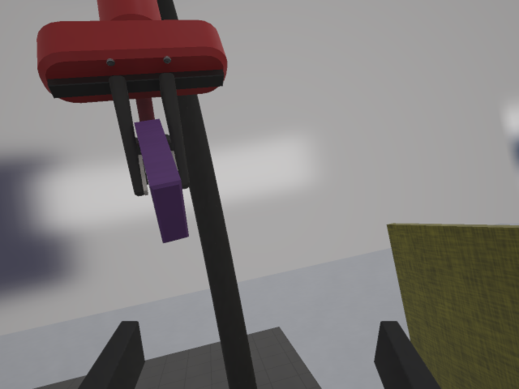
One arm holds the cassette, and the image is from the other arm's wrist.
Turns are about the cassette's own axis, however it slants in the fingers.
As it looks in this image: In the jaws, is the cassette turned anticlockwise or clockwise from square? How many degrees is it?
2° anticlockwise
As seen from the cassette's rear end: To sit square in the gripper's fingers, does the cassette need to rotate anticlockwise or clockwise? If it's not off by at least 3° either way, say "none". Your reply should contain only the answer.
none
